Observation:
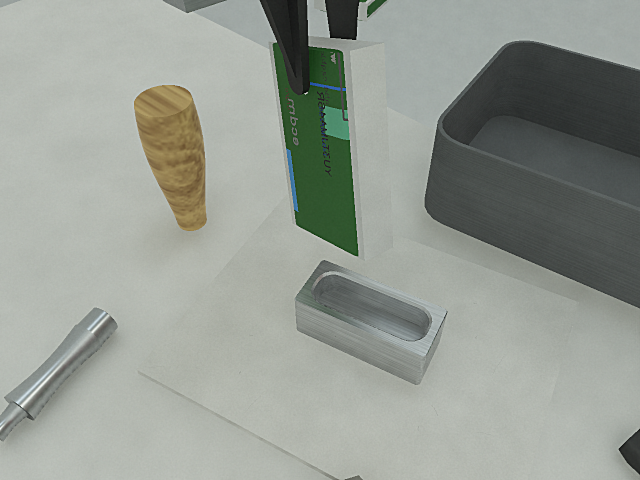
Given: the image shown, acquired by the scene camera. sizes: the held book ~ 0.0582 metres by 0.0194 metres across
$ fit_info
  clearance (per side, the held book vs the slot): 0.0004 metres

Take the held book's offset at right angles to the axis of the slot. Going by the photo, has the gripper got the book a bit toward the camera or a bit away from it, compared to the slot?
A bit away from the camera, 26 mm.

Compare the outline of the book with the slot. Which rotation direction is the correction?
Counterclockwise

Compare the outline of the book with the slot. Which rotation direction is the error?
Clockwise

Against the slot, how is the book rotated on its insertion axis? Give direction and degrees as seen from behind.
Clockwise 23.3°

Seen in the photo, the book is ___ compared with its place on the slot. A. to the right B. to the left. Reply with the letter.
B

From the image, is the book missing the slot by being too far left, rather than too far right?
Yes

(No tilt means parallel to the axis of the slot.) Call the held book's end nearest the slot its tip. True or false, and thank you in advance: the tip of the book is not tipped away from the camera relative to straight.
True

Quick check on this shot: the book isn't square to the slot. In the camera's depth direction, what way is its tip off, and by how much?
Toward the camera, 19.0°

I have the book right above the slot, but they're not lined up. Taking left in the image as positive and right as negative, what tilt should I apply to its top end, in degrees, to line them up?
-6.7°

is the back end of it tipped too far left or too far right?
left

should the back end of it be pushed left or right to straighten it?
right
